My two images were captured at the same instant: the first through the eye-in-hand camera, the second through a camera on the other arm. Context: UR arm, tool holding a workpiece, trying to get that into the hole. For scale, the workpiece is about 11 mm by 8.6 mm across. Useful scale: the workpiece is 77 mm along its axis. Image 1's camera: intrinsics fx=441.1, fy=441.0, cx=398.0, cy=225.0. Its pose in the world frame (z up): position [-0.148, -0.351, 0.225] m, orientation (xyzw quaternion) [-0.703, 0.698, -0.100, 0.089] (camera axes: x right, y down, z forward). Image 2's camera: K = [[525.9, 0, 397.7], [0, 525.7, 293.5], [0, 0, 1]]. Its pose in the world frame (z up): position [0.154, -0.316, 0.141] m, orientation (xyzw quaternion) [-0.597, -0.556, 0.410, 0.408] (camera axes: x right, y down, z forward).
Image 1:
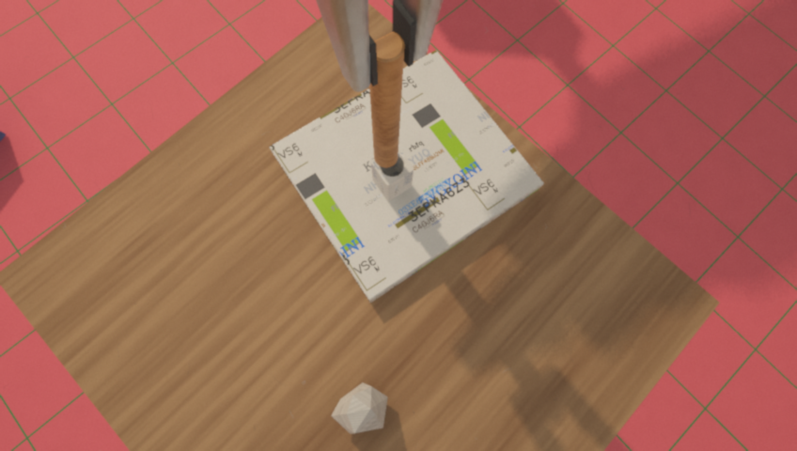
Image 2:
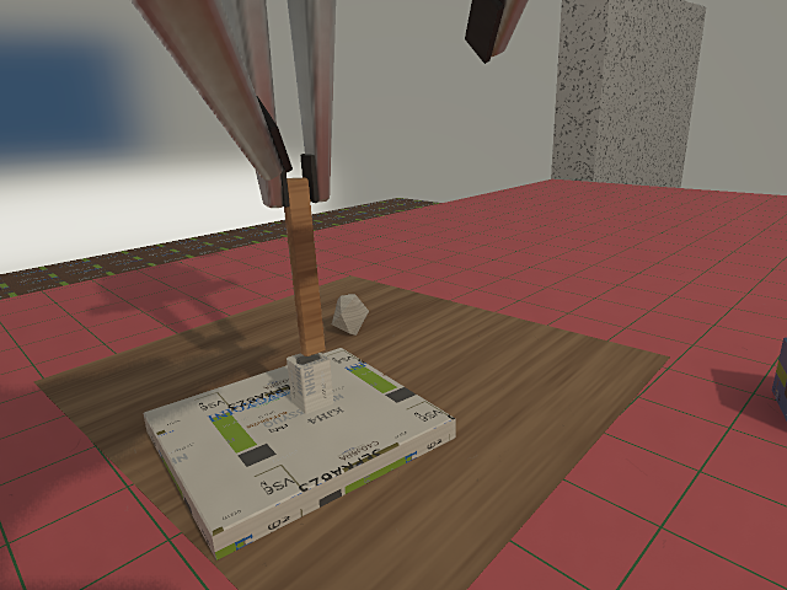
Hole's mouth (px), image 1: [392, 164]
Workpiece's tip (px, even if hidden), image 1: [385, 157]
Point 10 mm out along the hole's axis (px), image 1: [392, 156]
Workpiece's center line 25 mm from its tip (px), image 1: [385, 131]
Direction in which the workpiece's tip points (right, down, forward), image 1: [-0.03, 0.27, 0.96]
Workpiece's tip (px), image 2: [313, 352]
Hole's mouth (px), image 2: [308, 358]
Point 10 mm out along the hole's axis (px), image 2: [306, 338]
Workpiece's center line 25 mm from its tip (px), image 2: [307, 300]
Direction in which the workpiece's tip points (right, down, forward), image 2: [0.04, 0.94, 0.34]
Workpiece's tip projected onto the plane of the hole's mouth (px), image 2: [314, 360]
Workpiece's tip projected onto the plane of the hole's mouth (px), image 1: [386, 160]
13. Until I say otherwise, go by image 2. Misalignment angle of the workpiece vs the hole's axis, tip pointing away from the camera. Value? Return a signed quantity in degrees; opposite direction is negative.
0.3
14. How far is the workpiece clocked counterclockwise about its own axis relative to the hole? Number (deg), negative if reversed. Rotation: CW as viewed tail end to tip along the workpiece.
-1.4
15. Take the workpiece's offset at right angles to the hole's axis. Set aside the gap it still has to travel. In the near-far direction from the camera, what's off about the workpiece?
It's too near the camera.
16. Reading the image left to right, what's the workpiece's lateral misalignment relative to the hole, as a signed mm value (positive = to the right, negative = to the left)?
+2.6 mm
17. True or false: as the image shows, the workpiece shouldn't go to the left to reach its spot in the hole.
False
